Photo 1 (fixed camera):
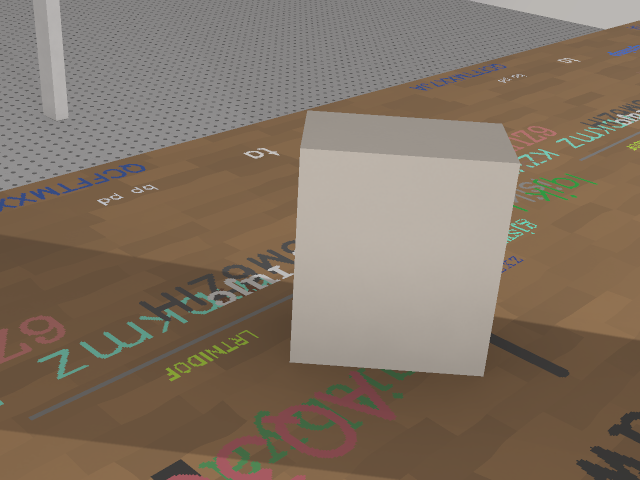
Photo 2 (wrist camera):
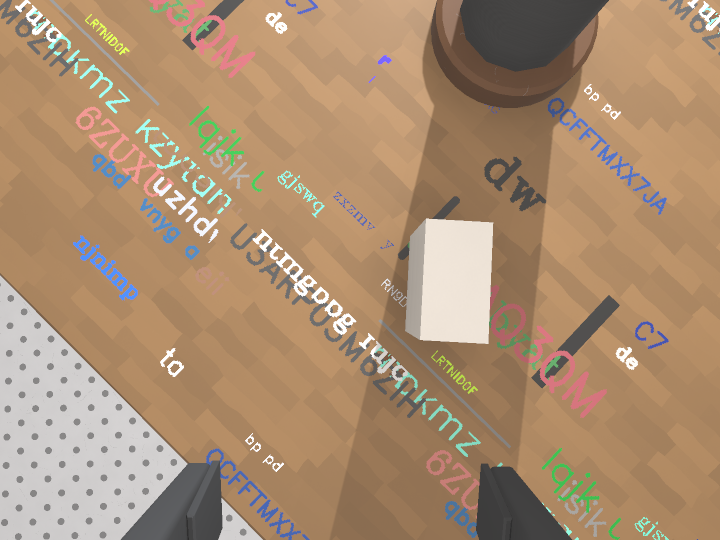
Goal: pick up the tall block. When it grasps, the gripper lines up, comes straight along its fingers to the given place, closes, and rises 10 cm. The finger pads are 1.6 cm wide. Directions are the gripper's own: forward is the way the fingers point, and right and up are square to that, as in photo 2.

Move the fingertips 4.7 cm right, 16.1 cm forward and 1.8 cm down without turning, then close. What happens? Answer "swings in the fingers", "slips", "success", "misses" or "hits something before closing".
success
